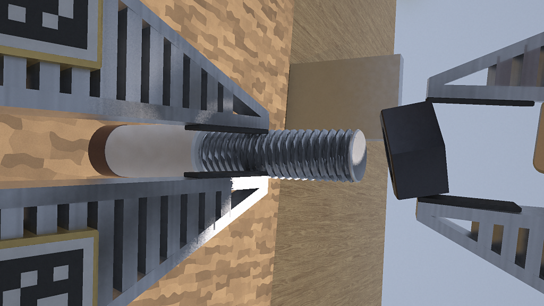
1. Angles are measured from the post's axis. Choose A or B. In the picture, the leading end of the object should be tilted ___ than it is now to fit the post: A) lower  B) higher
B
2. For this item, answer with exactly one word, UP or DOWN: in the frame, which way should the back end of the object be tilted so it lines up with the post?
DOWN
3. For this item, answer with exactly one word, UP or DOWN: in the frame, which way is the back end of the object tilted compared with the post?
UP
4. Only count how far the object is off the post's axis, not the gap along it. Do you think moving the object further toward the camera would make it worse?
No
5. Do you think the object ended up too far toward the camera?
No
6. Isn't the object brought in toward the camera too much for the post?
No
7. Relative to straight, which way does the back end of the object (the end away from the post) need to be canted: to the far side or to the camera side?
Camera side
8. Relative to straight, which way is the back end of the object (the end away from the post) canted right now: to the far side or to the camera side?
Far side
